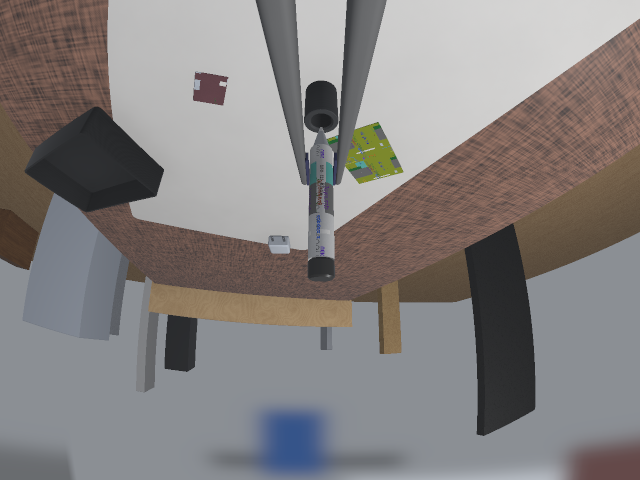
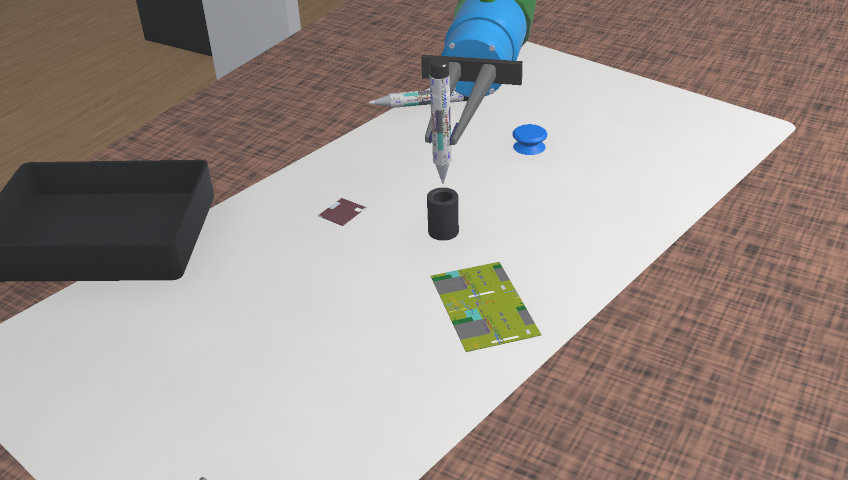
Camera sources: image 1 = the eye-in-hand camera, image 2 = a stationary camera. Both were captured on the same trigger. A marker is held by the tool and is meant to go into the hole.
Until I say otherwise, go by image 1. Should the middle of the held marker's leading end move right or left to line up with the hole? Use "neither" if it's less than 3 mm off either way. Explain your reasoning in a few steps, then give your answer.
Leading end at [321, 127], hole at [321, 122]
Gap along the axis ≈ 8.9 mm
Pushed straight in, it lands at [321, 118]
Its miss has a component of 0.1 px left
Scale that way ≈ 1.43 px/mm
Offset = 0.1 / 1.43 = 0.1 mm
=> neither
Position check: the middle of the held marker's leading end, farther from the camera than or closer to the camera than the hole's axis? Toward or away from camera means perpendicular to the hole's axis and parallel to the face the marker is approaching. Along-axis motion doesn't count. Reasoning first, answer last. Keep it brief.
Image 1: leading end at [321, 127], hole at [321, 122]
Image 2: leading end at [443, 183], hole at [442, 195]
Let g be the gap along the axis, d the offset away from image 1's camera, and s the offset to the right in image 1
s ≈ -0.1 mm
In image 1 it looks 3.7 mm out along the axis: 0.7 g + 0.71 d = 3.7
In image 2 it looks 9.4 mm out along the axis: 0.84 g - 0.54 d - 0.13 s = 9.4
Solving: g = 8.9 mm, d = -3.6 mm
=> Closer
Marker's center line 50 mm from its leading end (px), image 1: [321, 190]
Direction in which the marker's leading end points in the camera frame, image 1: [0.00, -0.93, 0.37]
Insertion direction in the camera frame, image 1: [0.00, -0.92, 0.39]
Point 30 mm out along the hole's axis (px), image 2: [441, 162]
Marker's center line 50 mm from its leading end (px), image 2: [441, 126]
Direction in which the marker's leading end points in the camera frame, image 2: [0.04, 0.80, 0.60]
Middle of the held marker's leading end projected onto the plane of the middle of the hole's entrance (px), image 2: [443, 193]
